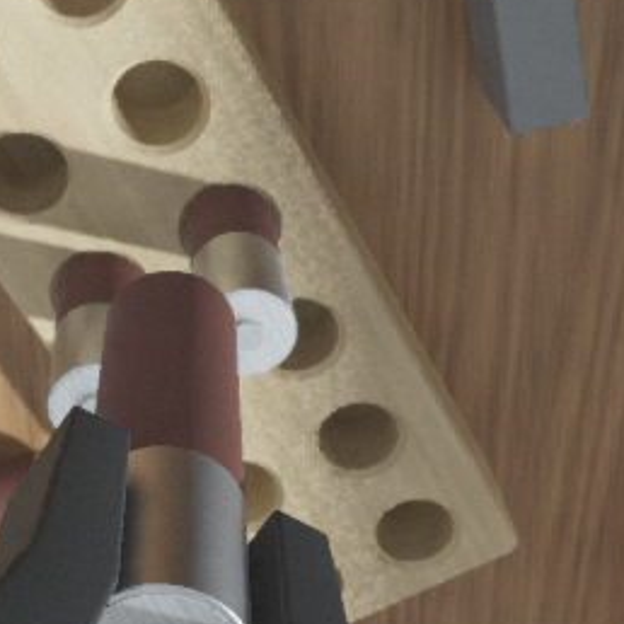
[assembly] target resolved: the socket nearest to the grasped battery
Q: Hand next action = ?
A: Swing the grasped battery's back end 3° right, pivoting on its leading end. Move the grasped battery 2.3 mm farther from the camera. Then guide it straight in.
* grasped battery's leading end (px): (170, 327)
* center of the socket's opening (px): (156, 106)
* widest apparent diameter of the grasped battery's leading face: 130 px
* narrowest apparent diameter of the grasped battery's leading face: 113 px
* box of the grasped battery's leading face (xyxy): [106, 269, 235, 383]
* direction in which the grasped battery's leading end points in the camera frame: [0.01, -0.40, 0.91]
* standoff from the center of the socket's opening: 89.9 mm
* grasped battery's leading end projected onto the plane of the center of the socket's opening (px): (157, 95)
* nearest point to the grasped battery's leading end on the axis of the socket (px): (170, 341)
